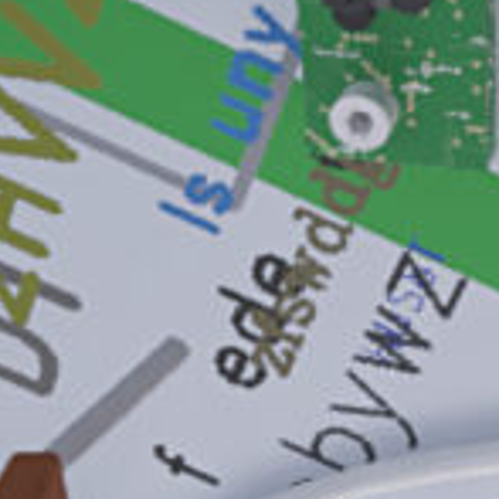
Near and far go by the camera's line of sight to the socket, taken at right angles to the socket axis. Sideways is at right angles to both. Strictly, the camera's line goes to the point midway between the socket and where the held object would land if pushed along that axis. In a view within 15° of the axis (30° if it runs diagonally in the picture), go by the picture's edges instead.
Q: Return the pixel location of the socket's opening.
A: [359, 123]
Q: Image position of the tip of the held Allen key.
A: [180, 347]
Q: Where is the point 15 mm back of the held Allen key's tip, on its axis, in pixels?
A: [79, 439]
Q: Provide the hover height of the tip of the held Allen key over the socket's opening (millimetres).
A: 60 mm
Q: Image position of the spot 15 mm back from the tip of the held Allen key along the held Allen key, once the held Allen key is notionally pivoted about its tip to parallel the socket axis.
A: [115, 441]
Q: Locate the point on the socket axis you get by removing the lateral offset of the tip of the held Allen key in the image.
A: [187, 386]
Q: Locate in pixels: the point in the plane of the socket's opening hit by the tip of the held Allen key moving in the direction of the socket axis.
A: [355, 91]
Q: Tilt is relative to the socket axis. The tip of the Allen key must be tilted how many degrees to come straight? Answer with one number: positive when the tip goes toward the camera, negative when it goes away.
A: -12°
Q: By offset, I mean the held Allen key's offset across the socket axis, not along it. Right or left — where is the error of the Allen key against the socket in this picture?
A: Left
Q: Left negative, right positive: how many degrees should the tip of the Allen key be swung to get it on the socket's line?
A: -12°
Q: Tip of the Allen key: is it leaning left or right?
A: Right.
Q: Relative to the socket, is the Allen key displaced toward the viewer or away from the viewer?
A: Toward the viewer
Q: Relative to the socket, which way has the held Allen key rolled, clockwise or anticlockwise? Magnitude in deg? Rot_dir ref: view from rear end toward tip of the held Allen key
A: Can't tell exactly from this view: somewhere between 24° clockwise and 17° anticlockwise. A closer look or another angle would help.
